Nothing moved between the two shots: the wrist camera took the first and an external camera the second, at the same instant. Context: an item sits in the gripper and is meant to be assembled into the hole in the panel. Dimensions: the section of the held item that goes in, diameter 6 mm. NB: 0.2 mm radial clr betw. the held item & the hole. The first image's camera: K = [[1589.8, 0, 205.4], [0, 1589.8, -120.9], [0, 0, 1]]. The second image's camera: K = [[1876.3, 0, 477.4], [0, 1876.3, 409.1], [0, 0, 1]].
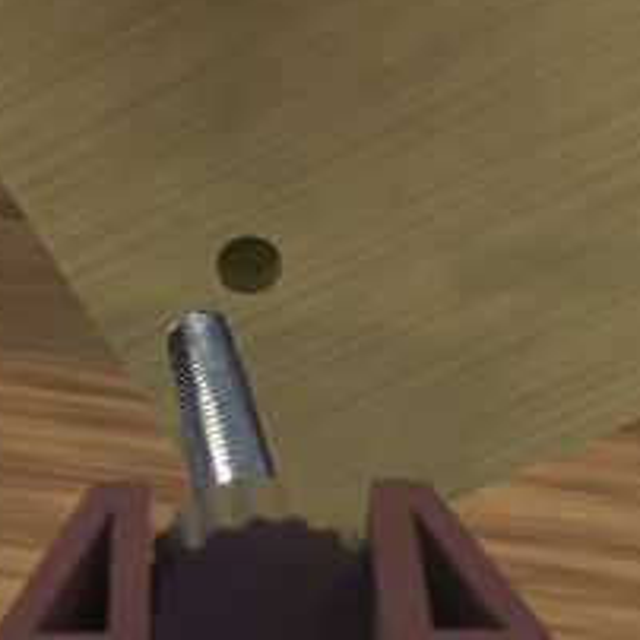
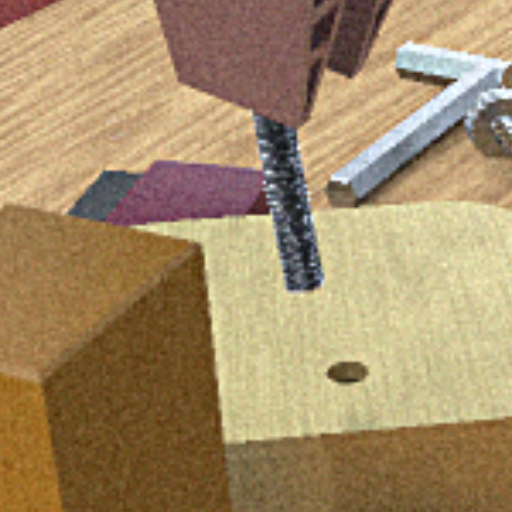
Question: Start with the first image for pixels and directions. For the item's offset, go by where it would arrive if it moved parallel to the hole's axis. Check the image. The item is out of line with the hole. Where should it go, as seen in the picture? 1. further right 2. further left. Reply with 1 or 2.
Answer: 1
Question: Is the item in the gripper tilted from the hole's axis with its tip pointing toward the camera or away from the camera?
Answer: Away
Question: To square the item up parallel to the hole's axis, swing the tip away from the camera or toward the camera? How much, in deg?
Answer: 8.8° toward
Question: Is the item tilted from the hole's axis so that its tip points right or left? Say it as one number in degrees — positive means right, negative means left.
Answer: -5.2
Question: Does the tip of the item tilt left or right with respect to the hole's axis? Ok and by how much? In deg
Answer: 5.2° left
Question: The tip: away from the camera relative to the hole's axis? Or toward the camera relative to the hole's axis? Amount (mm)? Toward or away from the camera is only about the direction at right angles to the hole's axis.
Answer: 4 mm toward
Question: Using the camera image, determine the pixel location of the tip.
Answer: (201, 339)
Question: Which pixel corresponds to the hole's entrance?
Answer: (249, 265)
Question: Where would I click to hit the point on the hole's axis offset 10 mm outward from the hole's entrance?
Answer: (255, 327)
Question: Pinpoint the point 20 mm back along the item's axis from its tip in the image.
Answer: (230, 464)
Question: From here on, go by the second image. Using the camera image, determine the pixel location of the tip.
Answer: (305, 286)
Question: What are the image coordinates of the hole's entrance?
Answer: (348, 372)
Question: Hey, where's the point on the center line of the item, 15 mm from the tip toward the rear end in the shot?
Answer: (286, 187)
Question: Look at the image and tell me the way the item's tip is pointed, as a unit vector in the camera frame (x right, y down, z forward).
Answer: [0.14, 0.89, 0.43]
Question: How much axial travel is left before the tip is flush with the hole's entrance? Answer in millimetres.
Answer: 17 mm
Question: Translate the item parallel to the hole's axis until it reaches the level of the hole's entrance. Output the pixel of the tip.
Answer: (312, 385)
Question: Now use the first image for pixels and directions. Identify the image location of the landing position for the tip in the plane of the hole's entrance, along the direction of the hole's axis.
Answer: (197, 234)
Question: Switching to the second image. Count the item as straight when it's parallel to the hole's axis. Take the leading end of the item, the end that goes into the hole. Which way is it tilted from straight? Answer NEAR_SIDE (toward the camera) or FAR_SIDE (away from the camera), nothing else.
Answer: NEAR_SIDE
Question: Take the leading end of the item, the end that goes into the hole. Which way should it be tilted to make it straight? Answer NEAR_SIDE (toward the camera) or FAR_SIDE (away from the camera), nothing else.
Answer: FAR_SIDE
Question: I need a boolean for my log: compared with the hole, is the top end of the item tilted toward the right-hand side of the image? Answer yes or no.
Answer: no
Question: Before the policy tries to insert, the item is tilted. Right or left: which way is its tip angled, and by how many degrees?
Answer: Right, 6.1 degrees
